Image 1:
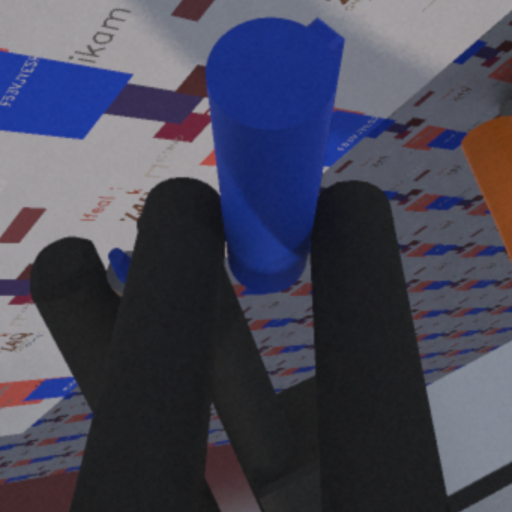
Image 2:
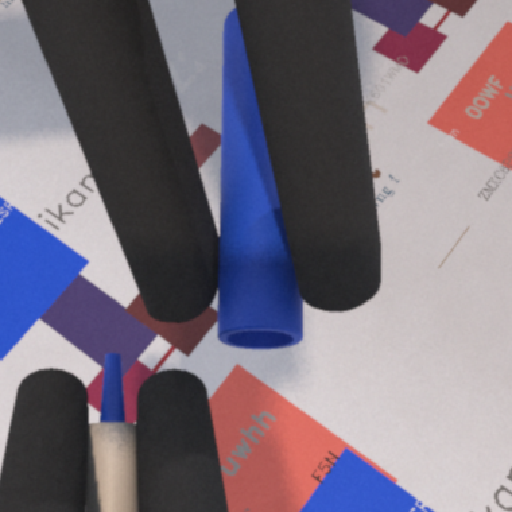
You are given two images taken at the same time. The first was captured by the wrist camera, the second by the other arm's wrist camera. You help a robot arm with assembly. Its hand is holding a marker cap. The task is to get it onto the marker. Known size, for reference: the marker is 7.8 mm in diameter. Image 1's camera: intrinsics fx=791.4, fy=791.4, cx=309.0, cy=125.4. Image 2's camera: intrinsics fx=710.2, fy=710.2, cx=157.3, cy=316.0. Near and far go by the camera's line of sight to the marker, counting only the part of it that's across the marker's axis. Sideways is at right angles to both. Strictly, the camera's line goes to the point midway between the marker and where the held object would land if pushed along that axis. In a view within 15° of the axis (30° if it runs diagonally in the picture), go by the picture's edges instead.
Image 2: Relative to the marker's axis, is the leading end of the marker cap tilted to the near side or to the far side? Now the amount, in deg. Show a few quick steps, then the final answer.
Leading end at [260, 339]
30 mm back along its center line: [260, 148]
If it were straight, that would be at [252, 142]
The difference has a component of 5.4 px to the far side
At about 3.19 px/mm, that's 5.4 / 3.19 = 1.7 mm
Its tail end leans asin(1.7 / 30) = 3° that way, so its leading end points to the near side
Final answer: Near side, 3°

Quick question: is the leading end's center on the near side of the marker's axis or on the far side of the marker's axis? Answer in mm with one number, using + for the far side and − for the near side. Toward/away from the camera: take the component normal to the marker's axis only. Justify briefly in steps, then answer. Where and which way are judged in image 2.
Image 2: leading end at [260, 339], marker at [113, 354]
Image 1: leading end at [267, 254], marker at [116, 255]
Let g be the gap along the axis, d the offset away from image 2's camera, and s the offset to the right in image 2
s ≈ 21.2 mm
In image 2 it looks 2.2 mm out along the axis: 0.98 g - 0.18 d + 0.02 s = 2.2
In image 1 it looks -13.6 mm out along the axis: 0.32 g + 0.88 d - 0.34 s = -13.6
Solving: g = 0.4 mm, d = -7.4 mm
Final answer: -7.4

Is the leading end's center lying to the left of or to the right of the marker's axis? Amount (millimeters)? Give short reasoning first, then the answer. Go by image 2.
Leading end at [260, 339], marker at [113, 354]
Gap along the axis ≈ 0.5 mm
Pushed straight on, it lands at [260, 343]
Its miss has a component of 146.8 px right
Scale that way ≈ 6.92 px/mm
Offset = 146.8 / 6.92 = 21.2 mm
Final answer: Right, 21.2 mm

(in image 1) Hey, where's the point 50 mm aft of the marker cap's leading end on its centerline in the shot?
[271, 82]

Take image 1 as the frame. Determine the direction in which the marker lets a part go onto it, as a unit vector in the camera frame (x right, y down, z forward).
[-0.03, 0.40, 0.92]

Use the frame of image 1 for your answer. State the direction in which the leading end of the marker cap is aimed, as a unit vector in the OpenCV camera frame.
[-0.05, 0.46, 0.89]

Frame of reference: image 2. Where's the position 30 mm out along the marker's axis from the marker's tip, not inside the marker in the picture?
[115, 170]

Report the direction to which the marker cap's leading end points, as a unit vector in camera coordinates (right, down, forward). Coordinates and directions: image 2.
[-0.04, 0.96, -0.29]

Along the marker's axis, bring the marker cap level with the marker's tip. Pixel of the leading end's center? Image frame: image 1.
[267, 255]

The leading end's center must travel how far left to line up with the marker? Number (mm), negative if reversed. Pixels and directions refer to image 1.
+20.3

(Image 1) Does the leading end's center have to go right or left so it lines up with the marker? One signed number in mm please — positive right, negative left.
-20.3
